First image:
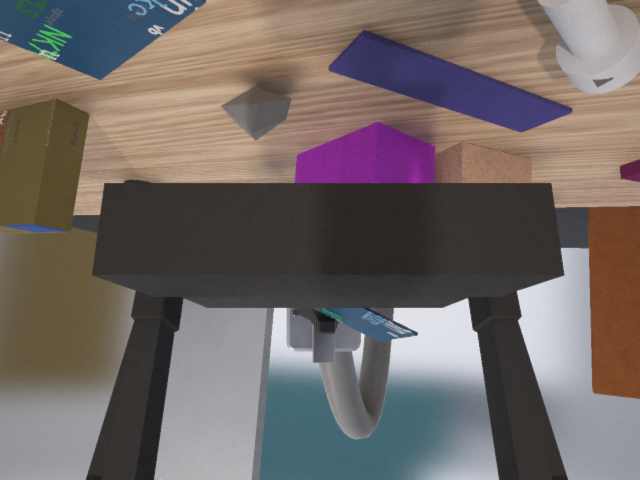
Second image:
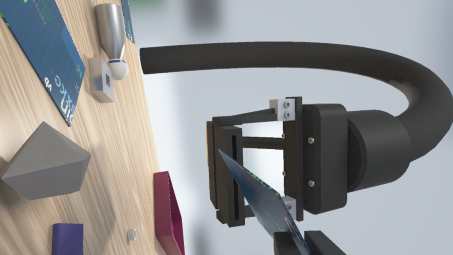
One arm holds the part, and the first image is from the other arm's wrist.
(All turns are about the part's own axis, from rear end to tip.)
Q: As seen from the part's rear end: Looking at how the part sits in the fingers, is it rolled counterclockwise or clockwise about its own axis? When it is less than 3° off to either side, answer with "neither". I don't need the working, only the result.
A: counterclockwise
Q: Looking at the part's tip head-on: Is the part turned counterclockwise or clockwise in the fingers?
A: clockwise
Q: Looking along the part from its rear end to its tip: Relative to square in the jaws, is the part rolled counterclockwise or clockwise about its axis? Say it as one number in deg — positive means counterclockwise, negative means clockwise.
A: 27
